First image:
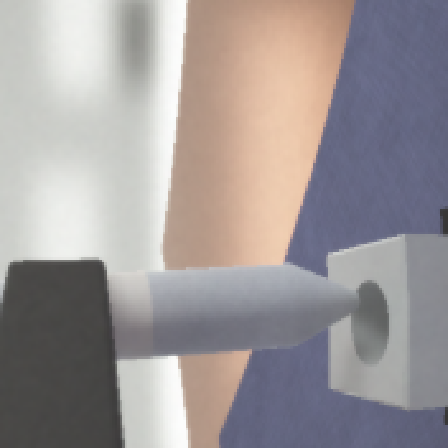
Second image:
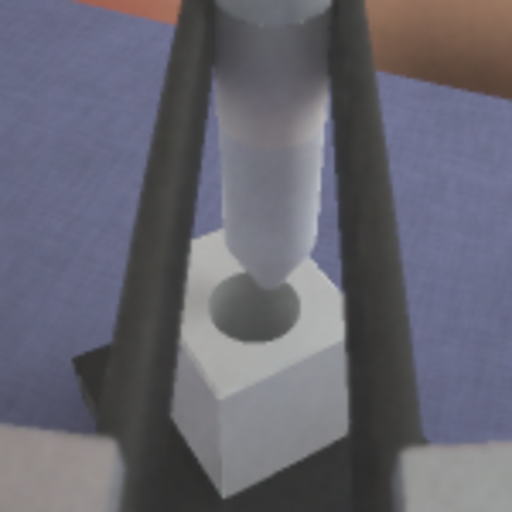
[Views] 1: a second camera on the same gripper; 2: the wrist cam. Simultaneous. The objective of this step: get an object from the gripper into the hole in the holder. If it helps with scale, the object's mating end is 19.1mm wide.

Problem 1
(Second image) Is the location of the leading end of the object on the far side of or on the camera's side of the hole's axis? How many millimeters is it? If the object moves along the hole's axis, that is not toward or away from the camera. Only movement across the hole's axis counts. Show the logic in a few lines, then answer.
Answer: The second image: leading end at [269, 281], hole at [254, 306]
The first image: leading end at [355, 300], hole at [369, 323]
Let g be the gap along the axis, d the offset away from the second image's camera, and s the offset to the right in the second image
s ≈ 3.1 mm
In the second image it looks 5.5 mm out along the axis: 0.6 g + 0.8 d - 0.01 s = 5.5
In the first image it looks 3.3 mm out along the axis: 0.88 g + 0.39 d - 0.26 s = 3.3
Solving: g = 2.4 mm, d = 5.1 mm
Final answer: far side, 5.1 mm
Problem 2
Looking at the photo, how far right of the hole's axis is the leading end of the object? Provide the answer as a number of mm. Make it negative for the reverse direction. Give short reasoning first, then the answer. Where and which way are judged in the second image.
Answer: Leading end at [269, 281], hole at [254, 306]
Gap along the axis ≈ 2.4 mm
Pushed straight in, it lands at [269, 288]
Its miss has a component of 14.3 px right
Scale that way ≈ 4.54 px/mm
Offset = 14.3 / 4.54 = 3.1 mm
Final answer: +3.1
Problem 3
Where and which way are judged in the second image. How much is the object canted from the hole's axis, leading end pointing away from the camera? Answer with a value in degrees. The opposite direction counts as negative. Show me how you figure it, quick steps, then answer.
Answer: Leading end at [269, 281]
50 mm back along its center line: [271, 117]
If it were straight, that would be at [276, 107]
The difference has a component of 9.9 px towards the camera
At about 3.52 px/mm, that's 9.9 / 3.52 = 2.8 mm
Its back end leans asin(2.8 / 50) = 3° that way, so its leading end points away from the camera
Final answer: +3
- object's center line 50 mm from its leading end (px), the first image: [152, 314]
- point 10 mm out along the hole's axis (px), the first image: [332, 324]
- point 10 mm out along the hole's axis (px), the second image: [254, 277]
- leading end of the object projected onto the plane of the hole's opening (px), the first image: [363, 300]
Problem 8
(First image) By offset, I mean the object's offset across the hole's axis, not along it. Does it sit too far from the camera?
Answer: Yes.
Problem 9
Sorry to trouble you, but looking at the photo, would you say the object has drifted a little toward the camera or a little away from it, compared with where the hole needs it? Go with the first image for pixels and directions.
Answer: away
